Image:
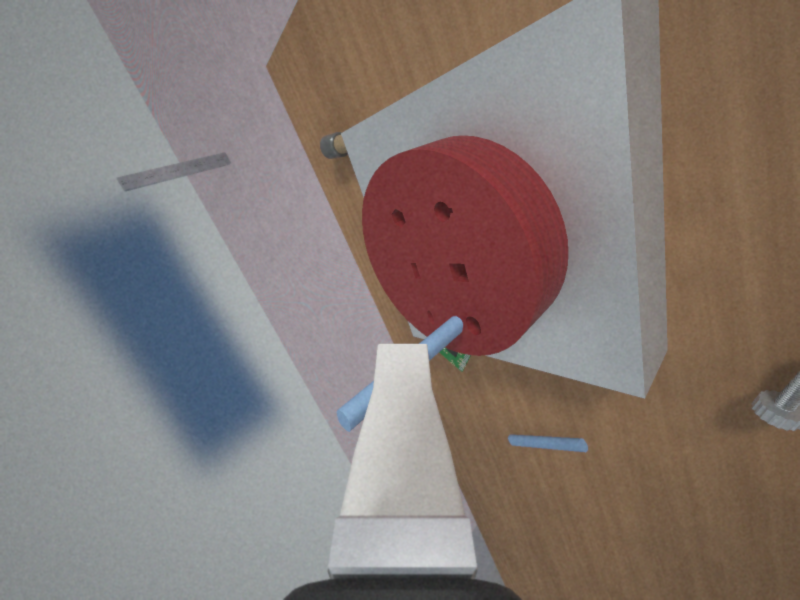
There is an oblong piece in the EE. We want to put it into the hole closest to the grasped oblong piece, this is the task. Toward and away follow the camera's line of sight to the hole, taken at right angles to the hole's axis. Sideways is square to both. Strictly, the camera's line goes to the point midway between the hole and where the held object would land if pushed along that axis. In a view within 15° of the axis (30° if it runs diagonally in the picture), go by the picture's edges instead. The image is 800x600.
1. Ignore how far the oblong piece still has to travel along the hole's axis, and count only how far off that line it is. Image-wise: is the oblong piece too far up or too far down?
Too far up
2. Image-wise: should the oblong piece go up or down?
Down
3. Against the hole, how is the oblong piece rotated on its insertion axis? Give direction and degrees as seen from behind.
Clockwise 21°
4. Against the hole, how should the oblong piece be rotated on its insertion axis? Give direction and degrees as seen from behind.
Anticlockwise 21°
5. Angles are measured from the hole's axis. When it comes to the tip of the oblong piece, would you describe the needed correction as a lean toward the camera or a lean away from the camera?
Toward
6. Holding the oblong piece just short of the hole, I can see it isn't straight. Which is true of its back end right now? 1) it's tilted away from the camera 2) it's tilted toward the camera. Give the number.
2
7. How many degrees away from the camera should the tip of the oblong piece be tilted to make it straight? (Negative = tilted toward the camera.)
-6°
